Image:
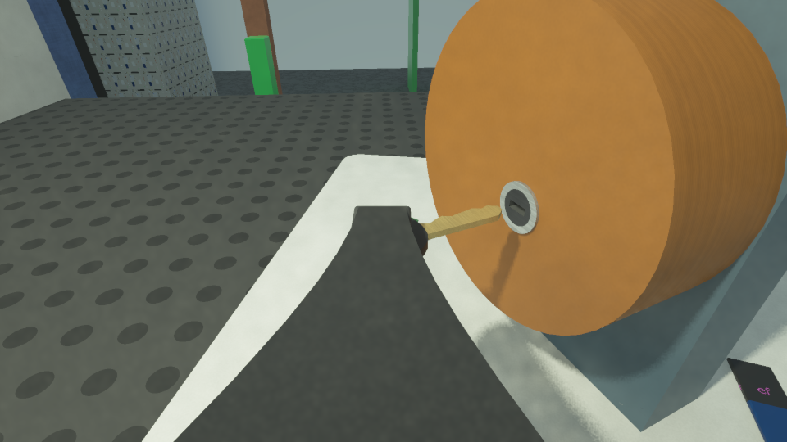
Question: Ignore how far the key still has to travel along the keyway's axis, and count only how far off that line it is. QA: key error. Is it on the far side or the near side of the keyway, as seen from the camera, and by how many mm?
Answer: Near side, 3.8 mm

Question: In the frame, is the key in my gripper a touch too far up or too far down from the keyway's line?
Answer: up
